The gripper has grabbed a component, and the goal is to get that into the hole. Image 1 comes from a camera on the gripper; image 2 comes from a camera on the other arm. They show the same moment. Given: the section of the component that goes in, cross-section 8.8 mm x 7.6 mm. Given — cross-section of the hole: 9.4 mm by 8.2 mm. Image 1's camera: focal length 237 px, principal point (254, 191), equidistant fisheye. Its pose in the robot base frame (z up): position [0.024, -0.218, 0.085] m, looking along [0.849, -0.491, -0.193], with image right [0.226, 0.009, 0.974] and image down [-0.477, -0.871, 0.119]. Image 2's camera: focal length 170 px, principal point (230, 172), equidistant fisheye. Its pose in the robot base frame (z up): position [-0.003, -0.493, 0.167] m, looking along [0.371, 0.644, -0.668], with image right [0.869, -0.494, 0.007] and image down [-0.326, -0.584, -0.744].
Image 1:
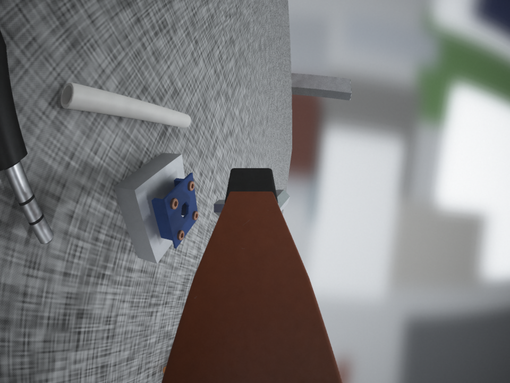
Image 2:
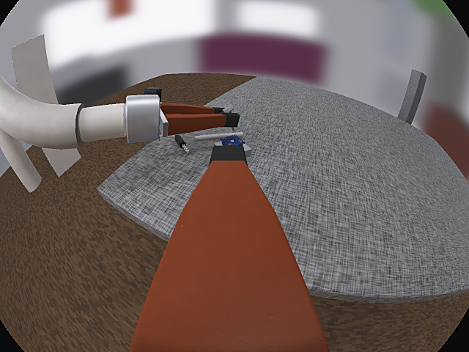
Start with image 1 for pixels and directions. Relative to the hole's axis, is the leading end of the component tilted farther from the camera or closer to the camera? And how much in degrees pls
farther, 26°

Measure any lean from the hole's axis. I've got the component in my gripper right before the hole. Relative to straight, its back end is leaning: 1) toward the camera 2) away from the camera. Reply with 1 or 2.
1

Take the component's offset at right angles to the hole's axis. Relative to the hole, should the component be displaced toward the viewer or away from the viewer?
Toward the viewer

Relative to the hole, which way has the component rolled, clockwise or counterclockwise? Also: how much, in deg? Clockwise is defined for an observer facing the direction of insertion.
Hard to tell from this view: probably between 19° clockwise and 10° counterclockwise. A closer look or another angle would help.

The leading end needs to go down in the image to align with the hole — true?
yes

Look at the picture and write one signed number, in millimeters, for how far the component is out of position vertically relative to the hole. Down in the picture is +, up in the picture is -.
-4 mm

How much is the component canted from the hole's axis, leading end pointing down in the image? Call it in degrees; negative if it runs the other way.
5
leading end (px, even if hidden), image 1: (218, 207)
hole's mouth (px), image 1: (185, 210)
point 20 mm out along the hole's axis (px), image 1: (218, 215)
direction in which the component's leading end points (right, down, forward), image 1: [-0.81, 0.03, 0.59]
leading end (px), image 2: (235, 129)
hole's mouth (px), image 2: (233, 140)
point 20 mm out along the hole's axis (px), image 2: (233, 129)
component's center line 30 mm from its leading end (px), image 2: (226, 112)
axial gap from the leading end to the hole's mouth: 18 mm
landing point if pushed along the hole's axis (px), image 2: (234, 139)
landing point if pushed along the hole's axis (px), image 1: (188, 203)

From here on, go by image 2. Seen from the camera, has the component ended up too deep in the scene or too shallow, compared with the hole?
Too deep

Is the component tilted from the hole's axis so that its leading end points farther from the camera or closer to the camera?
closer

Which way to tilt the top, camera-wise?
Toward the camera.
